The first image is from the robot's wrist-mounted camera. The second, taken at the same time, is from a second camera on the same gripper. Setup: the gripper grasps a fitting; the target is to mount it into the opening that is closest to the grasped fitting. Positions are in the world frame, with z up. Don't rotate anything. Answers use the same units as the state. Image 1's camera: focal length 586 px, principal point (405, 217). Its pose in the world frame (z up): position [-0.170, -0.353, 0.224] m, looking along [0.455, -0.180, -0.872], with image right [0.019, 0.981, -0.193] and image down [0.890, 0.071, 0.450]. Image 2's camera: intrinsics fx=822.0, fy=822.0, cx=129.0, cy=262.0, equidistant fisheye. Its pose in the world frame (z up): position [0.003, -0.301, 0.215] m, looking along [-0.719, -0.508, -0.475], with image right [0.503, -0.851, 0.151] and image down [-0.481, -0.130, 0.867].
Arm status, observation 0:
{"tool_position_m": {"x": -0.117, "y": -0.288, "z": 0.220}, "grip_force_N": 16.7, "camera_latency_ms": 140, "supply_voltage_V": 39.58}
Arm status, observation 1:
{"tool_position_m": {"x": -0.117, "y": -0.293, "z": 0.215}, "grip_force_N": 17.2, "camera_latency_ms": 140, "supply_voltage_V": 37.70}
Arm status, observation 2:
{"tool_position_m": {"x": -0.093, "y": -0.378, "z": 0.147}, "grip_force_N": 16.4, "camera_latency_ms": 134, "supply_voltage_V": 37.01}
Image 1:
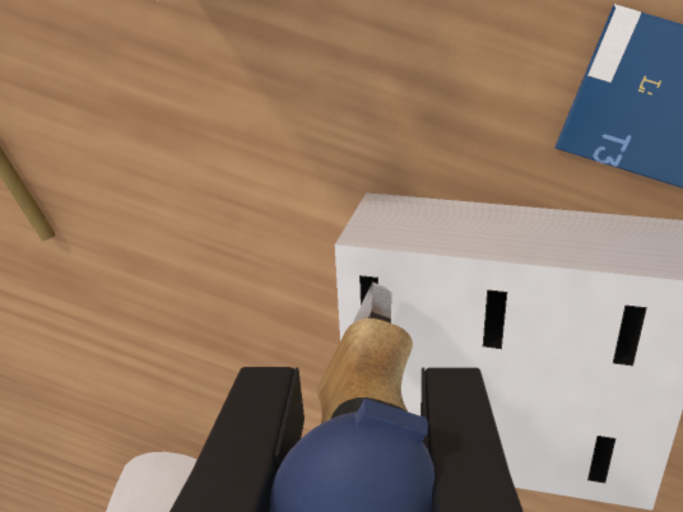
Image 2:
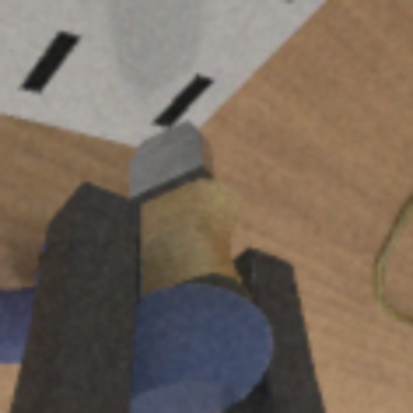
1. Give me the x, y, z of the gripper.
{"x": -0.093, "y": -0.378, "z": 0.147}
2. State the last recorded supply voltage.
37.01 V
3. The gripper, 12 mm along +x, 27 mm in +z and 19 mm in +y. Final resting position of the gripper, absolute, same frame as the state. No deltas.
{"x": -0.081, "y": -0.359, "z": 0.174}
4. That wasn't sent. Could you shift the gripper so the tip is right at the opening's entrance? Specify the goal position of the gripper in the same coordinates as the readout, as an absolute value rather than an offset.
{"x": -0.088, "y": -0.379, "z": 0.142}
